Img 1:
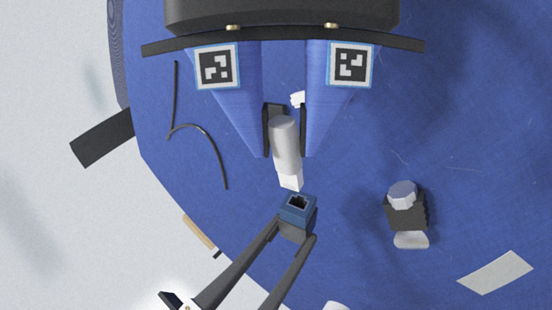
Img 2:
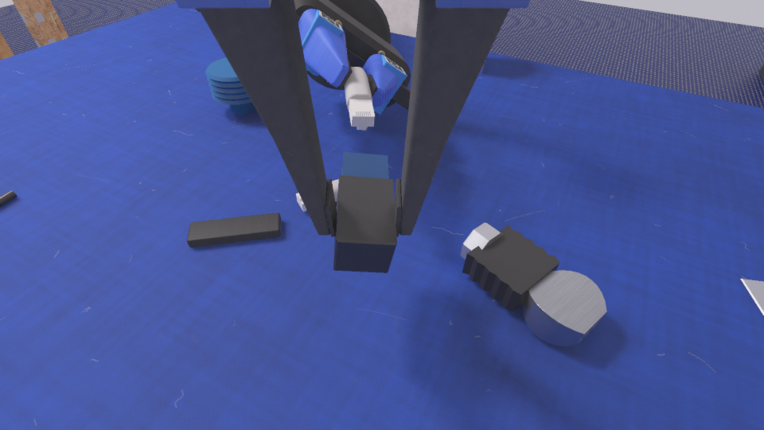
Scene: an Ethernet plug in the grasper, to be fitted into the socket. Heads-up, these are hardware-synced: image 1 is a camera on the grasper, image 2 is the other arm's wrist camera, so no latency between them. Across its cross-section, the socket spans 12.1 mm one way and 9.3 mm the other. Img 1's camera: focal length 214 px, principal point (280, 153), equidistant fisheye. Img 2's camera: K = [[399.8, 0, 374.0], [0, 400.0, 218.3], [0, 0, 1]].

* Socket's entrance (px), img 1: (298, 202)
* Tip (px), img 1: (292, 185)
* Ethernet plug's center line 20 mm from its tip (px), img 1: (288, 160)
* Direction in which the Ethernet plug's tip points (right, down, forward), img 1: [0.15, 0.75, 0.65]
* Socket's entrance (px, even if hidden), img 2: (363, 168)
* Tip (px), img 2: (363, 121)
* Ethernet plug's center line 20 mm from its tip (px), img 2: (358, 99)
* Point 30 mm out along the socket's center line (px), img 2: (363, 127)
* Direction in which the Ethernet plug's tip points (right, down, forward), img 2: [0.13, 0.77, -0.63]
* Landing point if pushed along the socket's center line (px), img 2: (363, 159)
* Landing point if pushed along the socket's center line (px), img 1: (293, 208)
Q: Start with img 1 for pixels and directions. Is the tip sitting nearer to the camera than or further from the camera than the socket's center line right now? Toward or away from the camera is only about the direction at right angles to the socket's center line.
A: Nearer
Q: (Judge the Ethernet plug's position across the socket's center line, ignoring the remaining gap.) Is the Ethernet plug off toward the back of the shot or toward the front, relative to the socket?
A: Toward the front
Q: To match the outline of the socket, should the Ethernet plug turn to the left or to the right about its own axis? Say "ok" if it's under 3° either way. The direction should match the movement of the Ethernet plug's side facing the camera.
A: ok
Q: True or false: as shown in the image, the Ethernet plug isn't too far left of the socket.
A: False
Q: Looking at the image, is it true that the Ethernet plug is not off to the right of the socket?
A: Yes
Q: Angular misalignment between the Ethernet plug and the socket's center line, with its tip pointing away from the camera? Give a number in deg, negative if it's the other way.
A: -5
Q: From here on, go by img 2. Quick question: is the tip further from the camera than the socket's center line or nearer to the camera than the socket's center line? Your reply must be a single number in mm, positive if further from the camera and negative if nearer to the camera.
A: -6
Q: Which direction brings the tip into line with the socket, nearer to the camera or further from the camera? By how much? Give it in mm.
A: 6 mm further
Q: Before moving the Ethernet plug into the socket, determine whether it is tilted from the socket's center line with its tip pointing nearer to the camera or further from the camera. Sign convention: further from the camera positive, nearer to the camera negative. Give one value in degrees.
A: -2
